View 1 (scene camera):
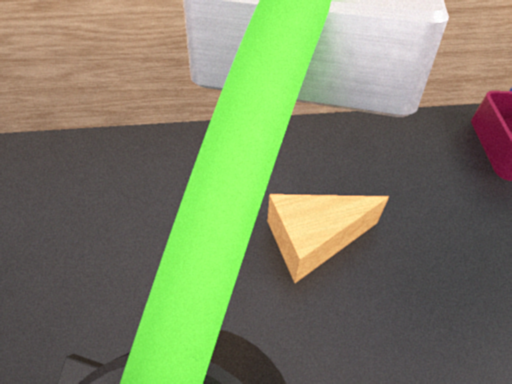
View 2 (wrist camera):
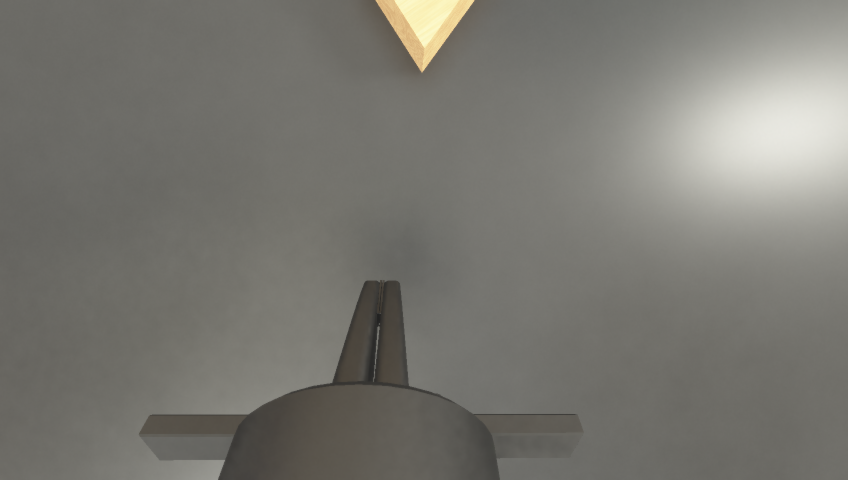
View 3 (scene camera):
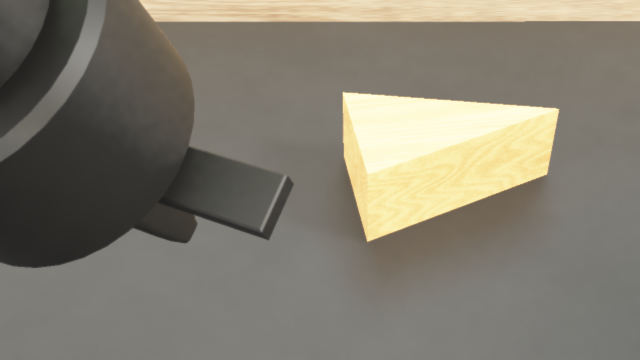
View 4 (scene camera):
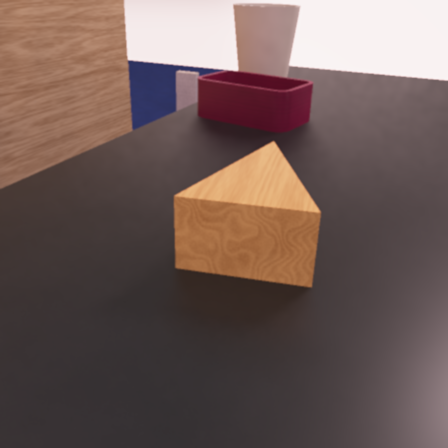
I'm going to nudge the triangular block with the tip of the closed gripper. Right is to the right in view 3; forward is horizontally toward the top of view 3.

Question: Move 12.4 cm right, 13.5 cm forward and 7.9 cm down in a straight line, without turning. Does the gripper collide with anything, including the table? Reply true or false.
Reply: true
